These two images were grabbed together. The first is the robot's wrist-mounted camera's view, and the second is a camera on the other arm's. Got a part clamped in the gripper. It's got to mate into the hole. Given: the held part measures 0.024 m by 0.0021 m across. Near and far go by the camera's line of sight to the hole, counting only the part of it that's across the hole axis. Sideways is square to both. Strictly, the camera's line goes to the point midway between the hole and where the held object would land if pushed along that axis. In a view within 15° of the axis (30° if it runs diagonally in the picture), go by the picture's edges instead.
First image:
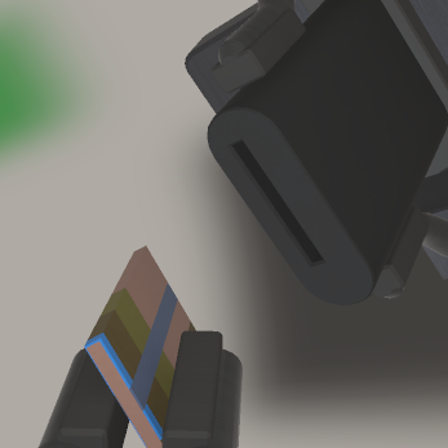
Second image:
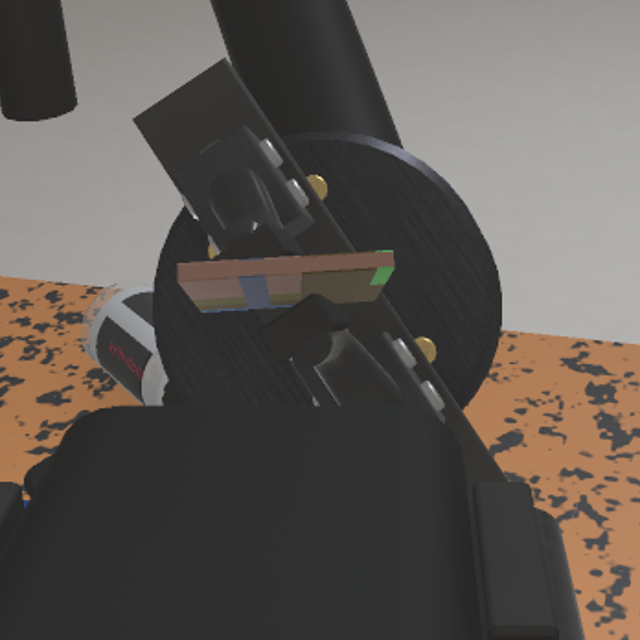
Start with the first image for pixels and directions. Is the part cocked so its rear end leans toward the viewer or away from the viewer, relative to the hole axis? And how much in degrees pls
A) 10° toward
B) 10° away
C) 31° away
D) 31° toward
D
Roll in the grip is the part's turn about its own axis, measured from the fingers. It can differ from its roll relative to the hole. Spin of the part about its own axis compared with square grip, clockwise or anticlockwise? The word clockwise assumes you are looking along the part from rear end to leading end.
anticlockwise
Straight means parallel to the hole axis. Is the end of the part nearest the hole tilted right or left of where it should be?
left
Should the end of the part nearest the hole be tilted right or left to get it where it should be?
right
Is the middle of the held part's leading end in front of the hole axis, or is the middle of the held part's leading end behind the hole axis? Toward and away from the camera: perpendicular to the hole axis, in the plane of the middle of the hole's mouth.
behind
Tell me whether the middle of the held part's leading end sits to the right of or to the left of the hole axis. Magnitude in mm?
2 mm left
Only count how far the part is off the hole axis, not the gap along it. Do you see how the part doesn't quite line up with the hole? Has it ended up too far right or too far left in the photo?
It's ended up too far left.
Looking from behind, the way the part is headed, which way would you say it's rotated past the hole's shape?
Clockwise.
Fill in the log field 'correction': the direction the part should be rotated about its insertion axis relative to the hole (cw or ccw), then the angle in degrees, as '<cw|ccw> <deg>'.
ccw 3
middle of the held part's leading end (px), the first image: (179, 314)
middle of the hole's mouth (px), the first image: (277, 204)
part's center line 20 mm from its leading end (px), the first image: (161, 379)
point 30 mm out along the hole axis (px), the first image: (188, 333)
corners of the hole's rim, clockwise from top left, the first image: (230, 146), (241, 142), (322, 261), (311, 264)
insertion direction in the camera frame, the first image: [0.41, -0.48, 0.77]
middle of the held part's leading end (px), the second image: (286, 265)
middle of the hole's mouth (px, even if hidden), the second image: (241, 455)
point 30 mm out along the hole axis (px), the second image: (273, 319)
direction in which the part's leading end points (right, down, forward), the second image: [0.09, -0.22, -0.97]
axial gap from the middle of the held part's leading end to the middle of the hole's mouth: 20 mm
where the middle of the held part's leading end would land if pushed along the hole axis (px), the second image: (266, 350)
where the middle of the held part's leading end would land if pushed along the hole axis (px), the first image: (236, 236)
